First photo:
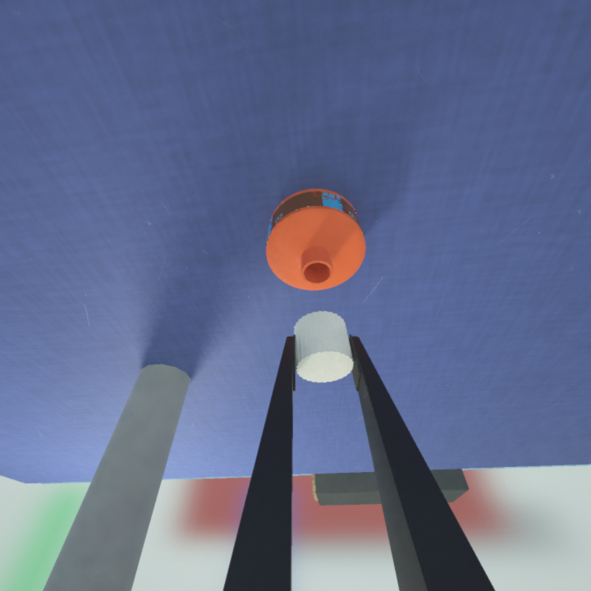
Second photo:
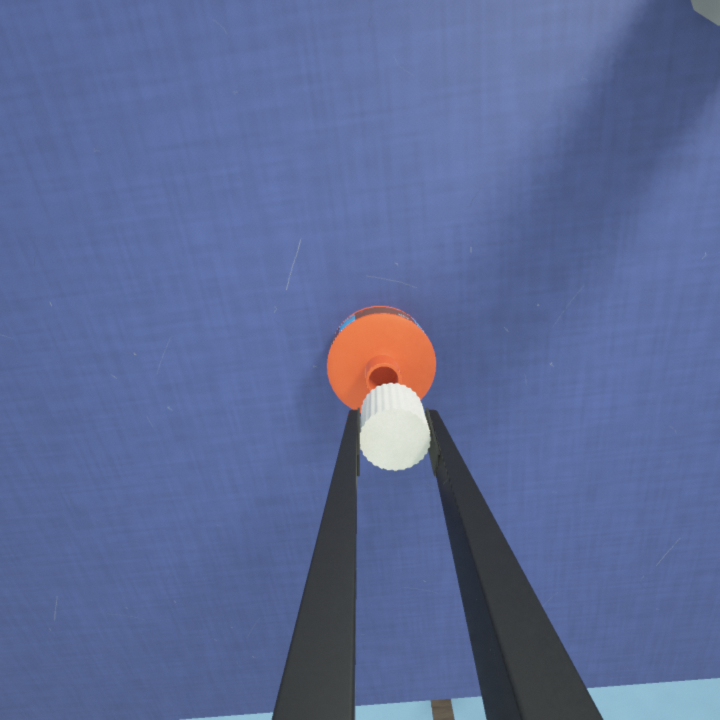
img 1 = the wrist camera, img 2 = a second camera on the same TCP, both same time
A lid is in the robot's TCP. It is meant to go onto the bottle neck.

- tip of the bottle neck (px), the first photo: [317, 273]
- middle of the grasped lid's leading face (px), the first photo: [319, 328]
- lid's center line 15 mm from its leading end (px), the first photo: [323, 354]
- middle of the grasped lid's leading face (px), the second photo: [391, 411]
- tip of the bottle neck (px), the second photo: [383, 380]
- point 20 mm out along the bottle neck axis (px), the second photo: [386, 396]
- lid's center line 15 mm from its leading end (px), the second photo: [393, 429]
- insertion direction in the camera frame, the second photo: [0.00, -0.33, 0.95]
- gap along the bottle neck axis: 39.4 mm
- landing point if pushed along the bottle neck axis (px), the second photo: [385, 376]
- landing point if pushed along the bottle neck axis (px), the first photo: [315, 276]

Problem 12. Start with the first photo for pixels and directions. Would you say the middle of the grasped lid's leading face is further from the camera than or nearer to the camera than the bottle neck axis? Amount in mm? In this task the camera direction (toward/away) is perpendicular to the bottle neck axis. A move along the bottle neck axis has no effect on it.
further, 2.4 mm

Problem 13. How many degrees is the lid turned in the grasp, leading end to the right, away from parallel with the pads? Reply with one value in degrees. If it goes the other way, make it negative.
-2

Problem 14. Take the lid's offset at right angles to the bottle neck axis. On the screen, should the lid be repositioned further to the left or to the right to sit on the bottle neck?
It should be repositioned further to the right.

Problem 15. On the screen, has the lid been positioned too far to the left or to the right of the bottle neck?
It has been positioned too far to the left.
